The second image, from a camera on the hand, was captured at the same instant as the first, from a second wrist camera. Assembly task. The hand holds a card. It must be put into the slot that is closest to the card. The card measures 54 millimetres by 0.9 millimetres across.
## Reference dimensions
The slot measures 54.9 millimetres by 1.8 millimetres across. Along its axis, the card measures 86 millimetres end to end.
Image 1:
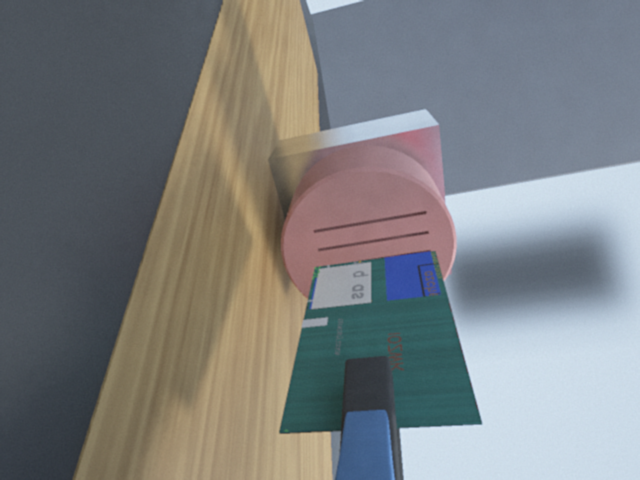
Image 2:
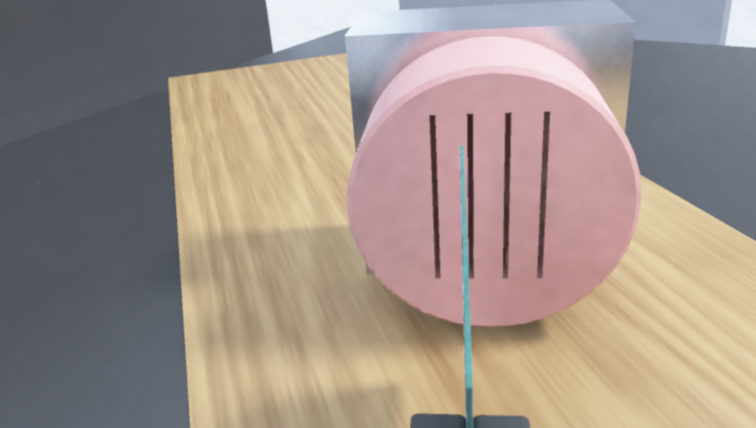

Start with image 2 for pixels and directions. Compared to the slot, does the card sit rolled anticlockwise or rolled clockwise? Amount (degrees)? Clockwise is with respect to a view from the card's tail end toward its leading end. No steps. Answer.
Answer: 0.2° anticlockwise
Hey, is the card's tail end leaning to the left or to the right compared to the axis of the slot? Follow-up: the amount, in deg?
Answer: 0.6° right
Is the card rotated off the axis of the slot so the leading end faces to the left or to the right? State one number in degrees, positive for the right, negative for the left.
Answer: -0.6
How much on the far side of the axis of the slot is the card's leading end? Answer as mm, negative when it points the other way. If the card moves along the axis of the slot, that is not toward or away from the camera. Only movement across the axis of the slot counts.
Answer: 0.1
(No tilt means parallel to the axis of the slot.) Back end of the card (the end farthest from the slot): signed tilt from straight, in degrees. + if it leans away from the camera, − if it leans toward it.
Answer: 2.5°
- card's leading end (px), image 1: [373, 259]
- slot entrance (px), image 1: [372, 241]
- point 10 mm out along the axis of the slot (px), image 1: [373, 251]
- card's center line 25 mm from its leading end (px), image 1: [373, 292]
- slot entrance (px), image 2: [470, 201]
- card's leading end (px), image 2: [463, 236]
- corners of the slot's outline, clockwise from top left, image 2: [466, 115], [473, 115], [474, 276], [468, 276]
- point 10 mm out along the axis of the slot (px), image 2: [471, 216]
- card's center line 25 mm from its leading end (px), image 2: [464, 289]
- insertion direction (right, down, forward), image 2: [0.11, -0.45, 0.89]
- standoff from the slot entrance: 21.6 mm
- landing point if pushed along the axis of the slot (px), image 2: [463, 201]
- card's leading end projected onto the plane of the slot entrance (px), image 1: [371, 237]
